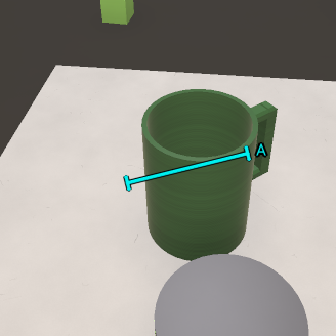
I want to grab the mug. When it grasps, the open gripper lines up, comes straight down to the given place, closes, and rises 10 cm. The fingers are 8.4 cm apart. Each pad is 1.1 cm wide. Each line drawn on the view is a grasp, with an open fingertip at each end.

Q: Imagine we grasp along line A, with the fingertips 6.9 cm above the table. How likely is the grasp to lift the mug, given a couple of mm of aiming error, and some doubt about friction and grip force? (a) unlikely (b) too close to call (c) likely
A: a
